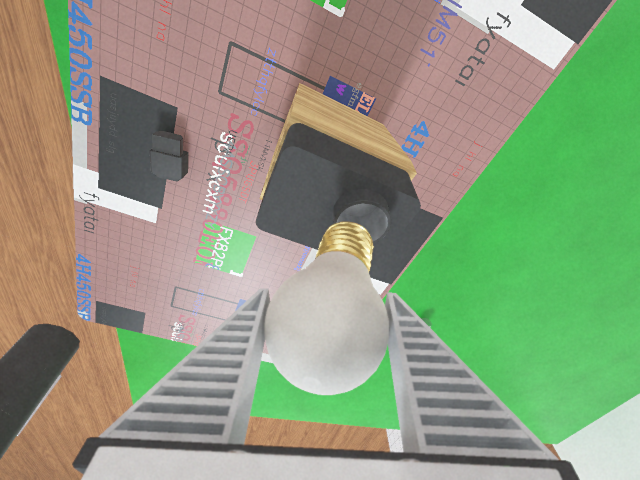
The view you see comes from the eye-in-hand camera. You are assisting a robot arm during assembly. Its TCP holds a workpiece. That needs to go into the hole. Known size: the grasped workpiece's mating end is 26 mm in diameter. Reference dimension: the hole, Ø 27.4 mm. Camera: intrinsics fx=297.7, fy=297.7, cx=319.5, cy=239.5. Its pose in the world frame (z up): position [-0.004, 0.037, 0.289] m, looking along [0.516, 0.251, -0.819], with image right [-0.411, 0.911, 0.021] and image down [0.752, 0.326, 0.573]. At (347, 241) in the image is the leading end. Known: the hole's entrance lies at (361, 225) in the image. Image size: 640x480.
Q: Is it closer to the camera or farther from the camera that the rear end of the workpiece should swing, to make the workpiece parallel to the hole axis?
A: Farther

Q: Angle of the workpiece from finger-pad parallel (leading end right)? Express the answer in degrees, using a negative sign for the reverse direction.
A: 10

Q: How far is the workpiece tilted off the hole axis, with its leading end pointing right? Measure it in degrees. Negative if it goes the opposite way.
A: 10

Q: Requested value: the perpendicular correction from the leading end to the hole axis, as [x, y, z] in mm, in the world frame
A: [-4.4, 6.7, 0.5]

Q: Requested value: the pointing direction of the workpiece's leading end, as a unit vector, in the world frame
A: [-0.10, 0.22, -0.97]

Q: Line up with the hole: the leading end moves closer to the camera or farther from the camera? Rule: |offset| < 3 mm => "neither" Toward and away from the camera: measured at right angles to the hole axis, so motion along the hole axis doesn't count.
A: neither

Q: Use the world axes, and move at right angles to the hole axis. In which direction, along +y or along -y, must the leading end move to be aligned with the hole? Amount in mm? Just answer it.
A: +y, 6.7 mm

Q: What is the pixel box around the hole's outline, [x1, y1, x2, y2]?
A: [336, 203, 387, 243]

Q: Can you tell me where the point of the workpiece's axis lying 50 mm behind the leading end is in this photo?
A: (328, 317)

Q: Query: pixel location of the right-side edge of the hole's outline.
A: (387, 222)

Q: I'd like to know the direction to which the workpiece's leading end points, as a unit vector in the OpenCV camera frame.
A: [0.22, -0.56, 0.80]

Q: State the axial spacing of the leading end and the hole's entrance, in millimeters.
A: 12.4 mm

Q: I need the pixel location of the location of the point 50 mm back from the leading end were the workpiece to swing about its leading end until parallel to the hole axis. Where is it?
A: (353, 328)

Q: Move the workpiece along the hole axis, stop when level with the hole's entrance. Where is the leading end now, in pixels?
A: (346, 226)

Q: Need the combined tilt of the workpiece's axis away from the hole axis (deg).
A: 13°
